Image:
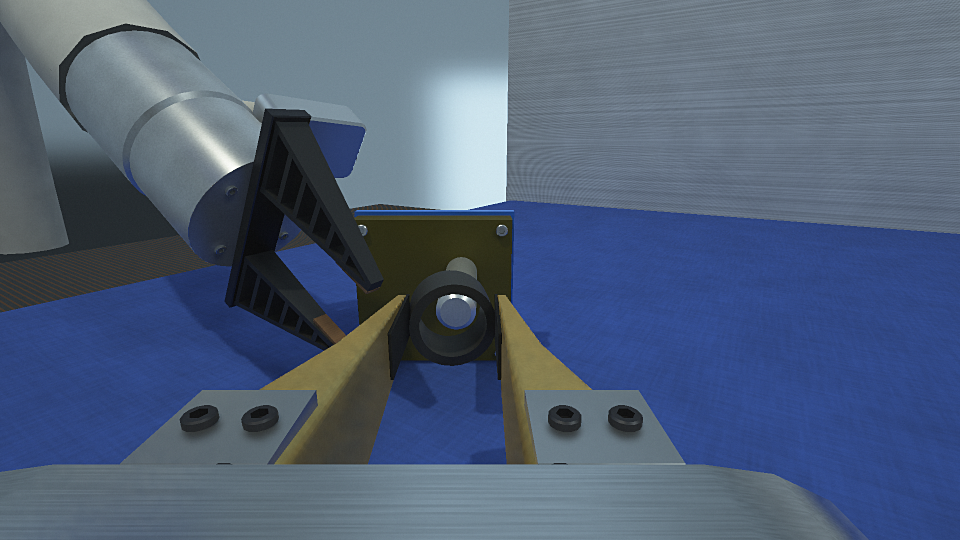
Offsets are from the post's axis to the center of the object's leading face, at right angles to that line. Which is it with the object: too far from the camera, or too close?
Too close to the camera, 12.8 mm.
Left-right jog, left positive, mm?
-2.4 mm
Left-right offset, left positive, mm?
2.4 mm
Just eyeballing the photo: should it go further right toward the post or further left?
It should go further right.
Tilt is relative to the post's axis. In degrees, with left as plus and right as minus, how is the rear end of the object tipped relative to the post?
-8°
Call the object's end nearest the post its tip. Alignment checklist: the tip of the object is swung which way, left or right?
left
